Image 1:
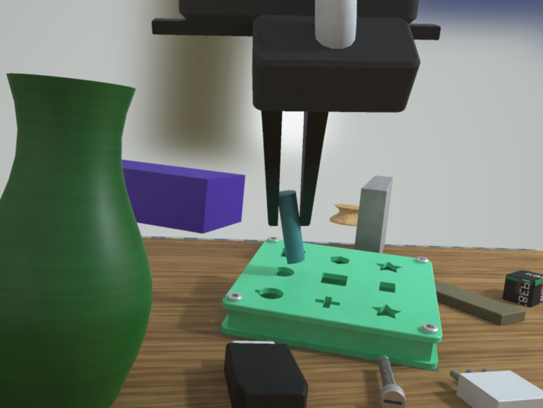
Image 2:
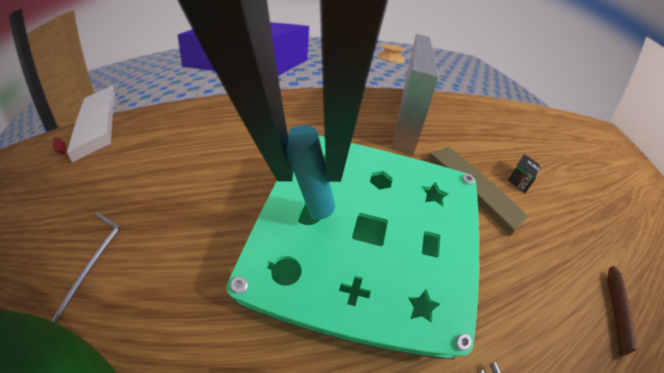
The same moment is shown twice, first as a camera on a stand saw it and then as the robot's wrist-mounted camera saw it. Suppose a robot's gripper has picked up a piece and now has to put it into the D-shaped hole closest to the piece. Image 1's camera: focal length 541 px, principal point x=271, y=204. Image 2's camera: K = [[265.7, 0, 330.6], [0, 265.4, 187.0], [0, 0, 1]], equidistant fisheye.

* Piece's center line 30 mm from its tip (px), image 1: x=285, y=205
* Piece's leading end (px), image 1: x=293, y=259
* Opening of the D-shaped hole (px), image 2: x=308, y=212
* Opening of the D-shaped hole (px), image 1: x=282, y=271
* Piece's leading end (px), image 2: x=320, y=207
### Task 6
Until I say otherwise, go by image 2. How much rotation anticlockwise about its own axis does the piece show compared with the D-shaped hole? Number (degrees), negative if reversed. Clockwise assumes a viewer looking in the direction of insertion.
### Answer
16
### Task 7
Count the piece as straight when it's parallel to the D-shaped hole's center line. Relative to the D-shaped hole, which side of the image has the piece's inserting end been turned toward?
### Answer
Right
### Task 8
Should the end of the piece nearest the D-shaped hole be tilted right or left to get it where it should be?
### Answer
left
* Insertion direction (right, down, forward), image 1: [-0.06, 0.96, 0.28]
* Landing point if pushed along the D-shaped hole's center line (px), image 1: x=292, y=273
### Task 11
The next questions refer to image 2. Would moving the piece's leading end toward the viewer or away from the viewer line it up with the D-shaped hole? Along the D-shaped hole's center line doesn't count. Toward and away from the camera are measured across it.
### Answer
Away
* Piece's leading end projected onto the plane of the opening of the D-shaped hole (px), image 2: x=320, y=216
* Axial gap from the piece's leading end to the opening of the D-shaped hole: 0.0079 m
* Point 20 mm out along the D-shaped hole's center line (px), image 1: x=285, y=236
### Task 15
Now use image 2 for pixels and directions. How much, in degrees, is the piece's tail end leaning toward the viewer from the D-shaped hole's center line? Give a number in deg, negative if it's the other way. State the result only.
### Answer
-5
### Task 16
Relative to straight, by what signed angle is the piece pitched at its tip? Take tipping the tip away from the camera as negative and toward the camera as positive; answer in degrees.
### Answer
+5°
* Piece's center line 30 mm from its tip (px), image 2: x=303, y=152
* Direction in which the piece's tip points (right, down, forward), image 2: [0.16, 0.64, 0.75]
